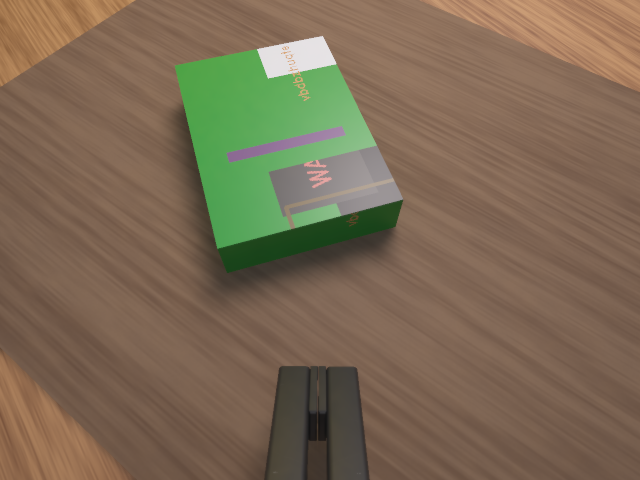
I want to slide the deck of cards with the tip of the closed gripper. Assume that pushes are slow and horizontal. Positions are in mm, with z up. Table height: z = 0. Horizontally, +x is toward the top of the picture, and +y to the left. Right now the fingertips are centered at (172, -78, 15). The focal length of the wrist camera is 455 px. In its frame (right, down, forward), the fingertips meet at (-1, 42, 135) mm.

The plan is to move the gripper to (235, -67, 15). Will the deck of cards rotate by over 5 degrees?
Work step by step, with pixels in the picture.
The push goes from (318, 379) to (288, 204).
In the picture, it goes mostly up.
The center of mass is at (279, 142). Projected to the push's height, it's at (278, 133).
The push's line passes through the center of mass.
Pushing up, through the center of mass, slides it with almost no turn.
Answer: No.

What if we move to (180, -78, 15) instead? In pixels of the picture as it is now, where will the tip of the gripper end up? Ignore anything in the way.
(318, 354)
